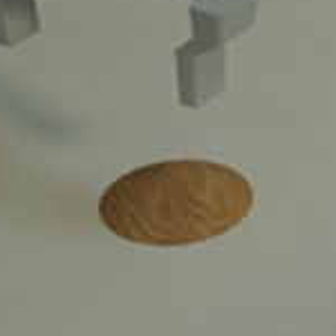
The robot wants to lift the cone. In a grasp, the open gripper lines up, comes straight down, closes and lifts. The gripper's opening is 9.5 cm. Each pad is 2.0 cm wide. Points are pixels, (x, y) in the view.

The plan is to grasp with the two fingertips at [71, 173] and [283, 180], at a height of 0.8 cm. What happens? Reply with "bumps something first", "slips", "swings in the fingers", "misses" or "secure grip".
slips
